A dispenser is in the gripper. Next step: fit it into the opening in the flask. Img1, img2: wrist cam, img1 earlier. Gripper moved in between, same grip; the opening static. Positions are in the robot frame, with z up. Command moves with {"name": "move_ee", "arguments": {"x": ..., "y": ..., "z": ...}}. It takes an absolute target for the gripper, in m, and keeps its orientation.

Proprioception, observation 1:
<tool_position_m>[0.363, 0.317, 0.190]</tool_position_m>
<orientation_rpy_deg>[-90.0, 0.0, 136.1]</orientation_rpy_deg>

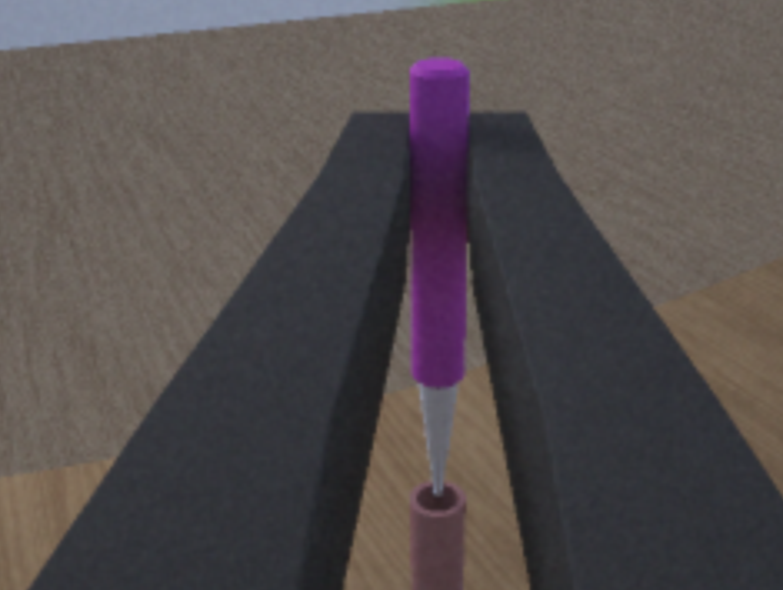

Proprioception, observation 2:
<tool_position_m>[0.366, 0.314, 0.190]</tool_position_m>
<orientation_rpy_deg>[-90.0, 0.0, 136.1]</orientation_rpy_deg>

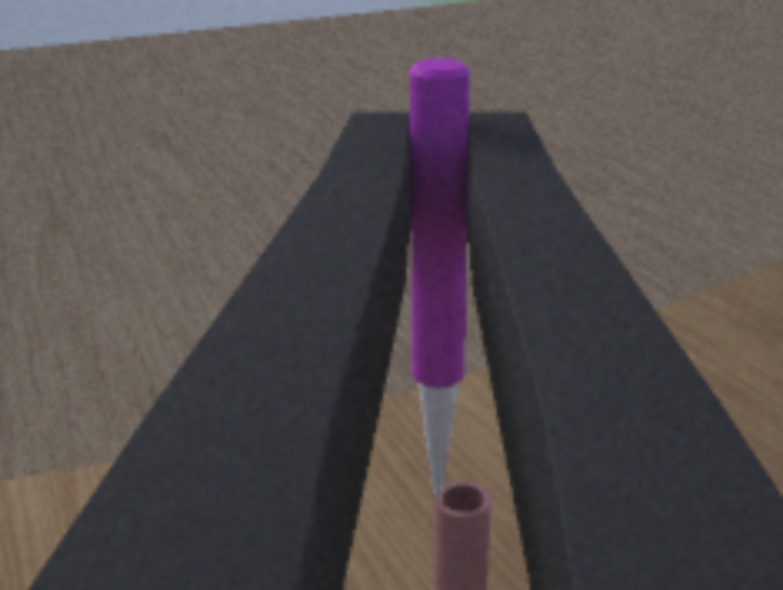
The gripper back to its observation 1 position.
{"name": "move_ee", "arguments": {"x": 0.363, "y": 0.317, "z": 0.190}}

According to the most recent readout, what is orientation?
[-90.0, 0.0, 136.1]
